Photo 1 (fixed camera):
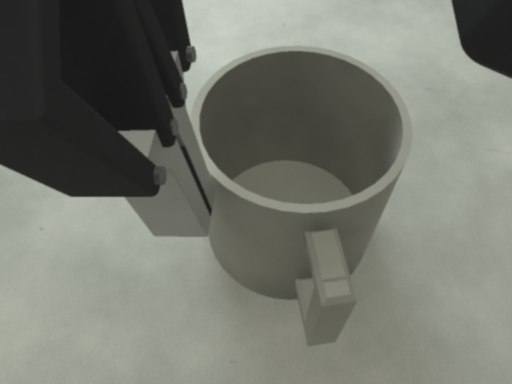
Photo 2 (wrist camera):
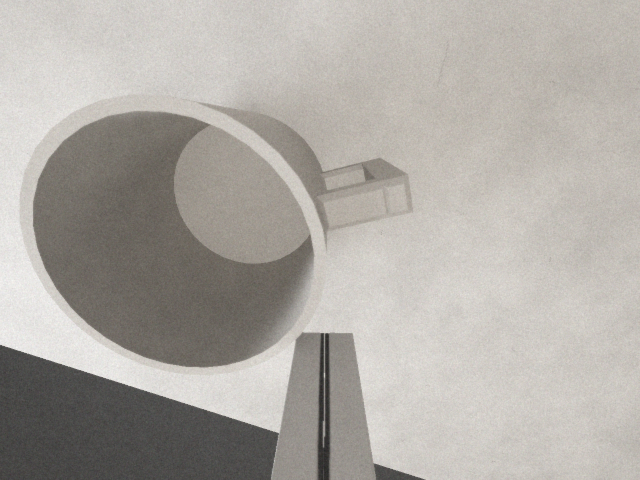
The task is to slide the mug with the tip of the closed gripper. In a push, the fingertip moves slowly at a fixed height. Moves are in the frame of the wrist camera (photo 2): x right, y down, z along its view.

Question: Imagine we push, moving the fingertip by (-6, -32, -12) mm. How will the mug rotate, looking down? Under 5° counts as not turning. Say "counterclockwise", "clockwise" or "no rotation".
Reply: counterclockwise
